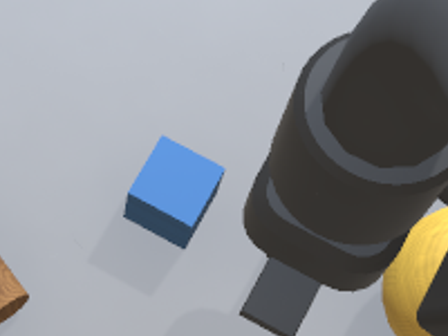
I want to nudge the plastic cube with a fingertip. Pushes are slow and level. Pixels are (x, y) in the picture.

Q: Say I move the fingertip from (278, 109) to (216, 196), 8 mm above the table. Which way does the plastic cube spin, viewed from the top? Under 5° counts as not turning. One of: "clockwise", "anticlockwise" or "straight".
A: clockwise
